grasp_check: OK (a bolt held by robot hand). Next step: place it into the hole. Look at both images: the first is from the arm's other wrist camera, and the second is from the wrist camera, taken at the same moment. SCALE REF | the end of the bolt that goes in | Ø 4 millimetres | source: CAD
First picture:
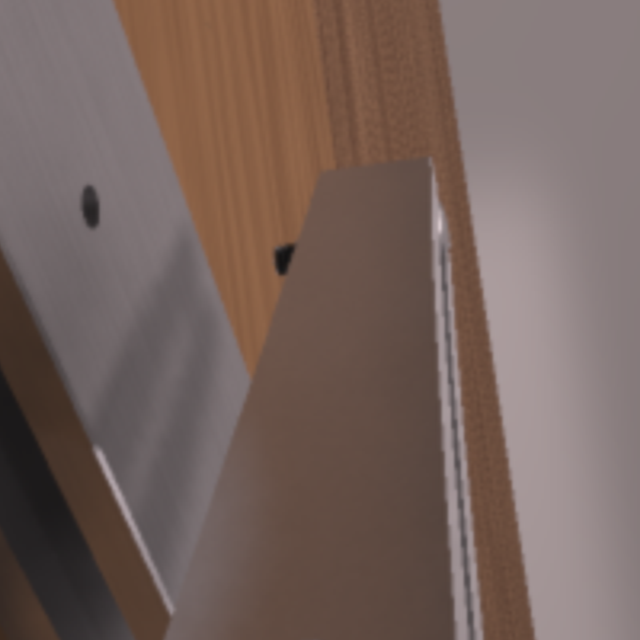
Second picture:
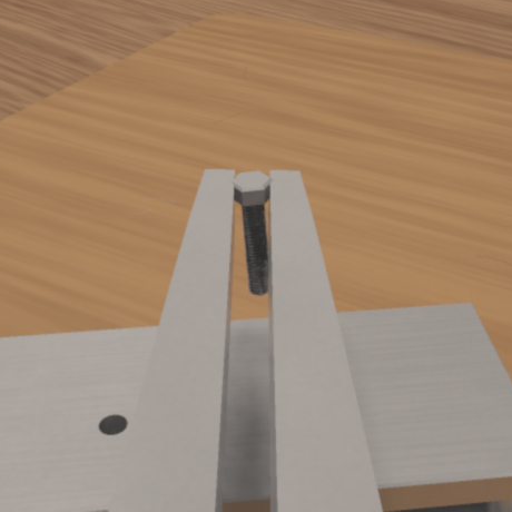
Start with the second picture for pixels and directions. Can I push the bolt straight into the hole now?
Not yet. Swing the bolt's tail end 3° right, pivoting on its leading end. Shift the bolt 25.8 mm left and 17.9 mm toward the camera. Then guide it straight in.
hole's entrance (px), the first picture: (90, 206)
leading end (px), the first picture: (277, 261)
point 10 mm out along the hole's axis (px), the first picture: (183, 191)
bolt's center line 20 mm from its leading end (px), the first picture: (429, 229)
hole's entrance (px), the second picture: (113, 424)
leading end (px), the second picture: (259, 289)
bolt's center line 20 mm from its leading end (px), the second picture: (251, 189)
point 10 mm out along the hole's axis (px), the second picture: (107, 376)
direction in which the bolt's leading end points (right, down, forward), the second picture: [0.06, 0.88, 0.47]
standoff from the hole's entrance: 11.3 mm
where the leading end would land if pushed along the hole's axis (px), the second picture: (260, 341)
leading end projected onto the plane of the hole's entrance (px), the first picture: (191, 275)
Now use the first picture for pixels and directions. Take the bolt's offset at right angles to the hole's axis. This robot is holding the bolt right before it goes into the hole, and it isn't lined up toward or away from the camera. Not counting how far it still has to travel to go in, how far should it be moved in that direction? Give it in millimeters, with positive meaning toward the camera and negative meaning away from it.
+29.9 mm
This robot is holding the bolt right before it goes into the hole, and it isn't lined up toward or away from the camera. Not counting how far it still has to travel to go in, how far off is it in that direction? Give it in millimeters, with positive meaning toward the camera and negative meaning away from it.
-29.9 mm
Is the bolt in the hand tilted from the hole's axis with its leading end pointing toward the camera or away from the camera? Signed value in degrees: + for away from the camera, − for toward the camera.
2
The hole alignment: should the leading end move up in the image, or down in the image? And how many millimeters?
up, 9.5 mm
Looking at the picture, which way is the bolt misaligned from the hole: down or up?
Down
